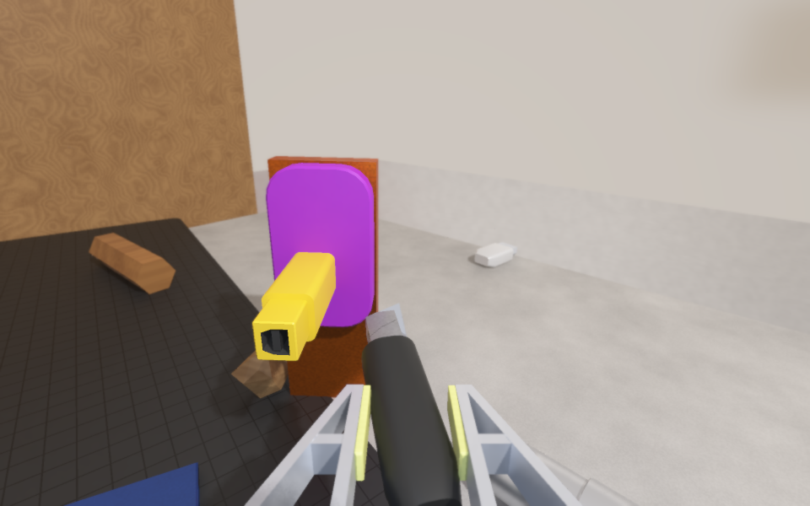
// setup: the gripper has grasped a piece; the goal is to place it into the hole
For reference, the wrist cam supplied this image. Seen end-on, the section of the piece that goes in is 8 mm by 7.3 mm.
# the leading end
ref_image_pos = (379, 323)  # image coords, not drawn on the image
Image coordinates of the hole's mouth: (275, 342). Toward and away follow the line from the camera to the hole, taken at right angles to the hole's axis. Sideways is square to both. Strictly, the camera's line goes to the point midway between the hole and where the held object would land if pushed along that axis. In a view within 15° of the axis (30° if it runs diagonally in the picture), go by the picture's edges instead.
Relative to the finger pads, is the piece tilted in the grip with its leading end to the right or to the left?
left

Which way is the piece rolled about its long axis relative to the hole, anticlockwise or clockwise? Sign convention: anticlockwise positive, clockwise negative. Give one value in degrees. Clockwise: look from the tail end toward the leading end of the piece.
+1

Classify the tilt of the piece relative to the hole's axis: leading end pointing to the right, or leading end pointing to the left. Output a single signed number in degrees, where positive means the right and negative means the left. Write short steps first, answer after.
Leading end at (379, 323)
30 mm back along its center line: (405, 419)
If it were straight, that would be at (367, 408)
The difference has a component of 41.2 px to the right
At about 5.21 px/mm, that's 41.2 / 5.21 = 7.9 mm
Its tail end leans asin(7.9 / 30) = 15° that way, so its leading end points to the left
So: -15

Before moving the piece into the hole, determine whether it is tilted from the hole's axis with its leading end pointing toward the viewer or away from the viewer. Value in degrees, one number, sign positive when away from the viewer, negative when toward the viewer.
-1

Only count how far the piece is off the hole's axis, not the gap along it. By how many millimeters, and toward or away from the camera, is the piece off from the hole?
17.9 mm toward the camera.

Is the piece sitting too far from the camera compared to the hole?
No
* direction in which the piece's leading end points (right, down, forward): [-0.21, -0.45, 0.87]
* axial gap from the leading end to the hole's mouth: 2.7 mm
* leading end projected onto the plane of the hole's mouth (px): (380, 318)
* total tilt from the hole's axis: 15°
